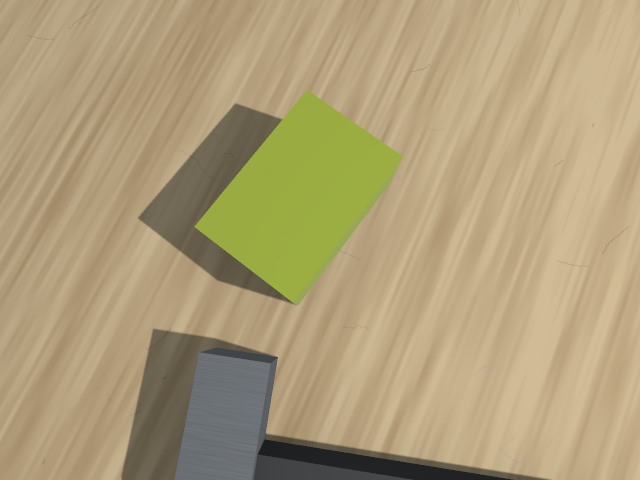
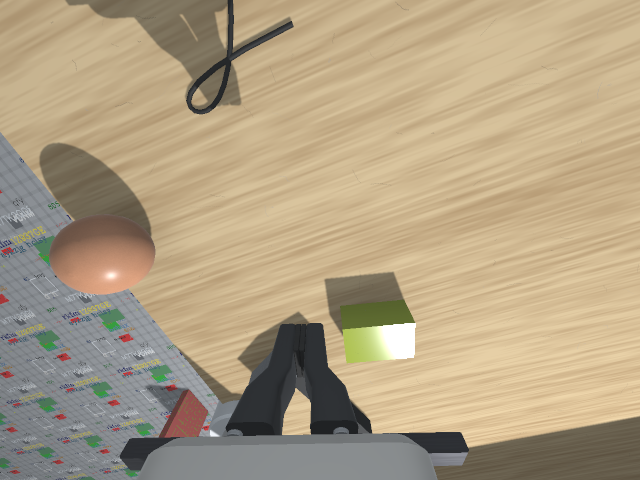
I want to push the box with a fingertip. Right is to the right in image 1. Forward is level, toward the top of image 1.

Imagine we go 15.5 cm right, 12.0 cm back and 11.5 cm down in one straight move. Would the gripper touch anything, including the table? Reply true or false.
true
